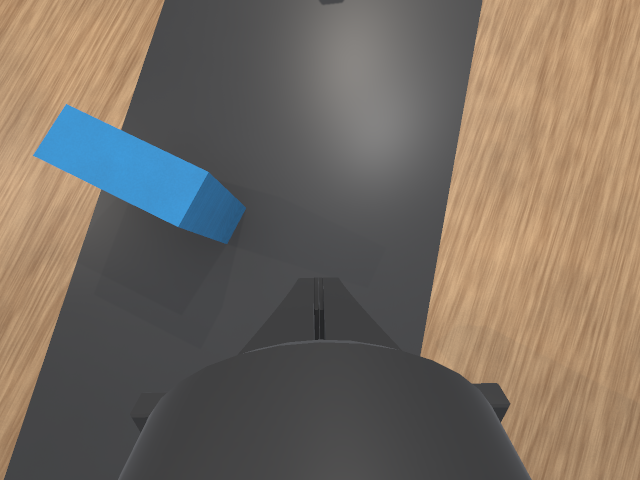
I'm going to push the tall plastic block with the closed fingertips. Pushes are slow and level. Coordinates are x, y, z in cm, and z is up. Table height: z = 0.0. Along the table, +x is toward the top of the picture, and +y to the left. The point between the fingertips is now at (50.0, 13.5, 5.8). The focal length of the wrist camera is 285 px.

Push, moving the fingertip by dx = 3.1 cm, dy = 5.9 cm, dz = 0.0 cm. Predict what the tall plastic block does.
It slides along with almost no turn.
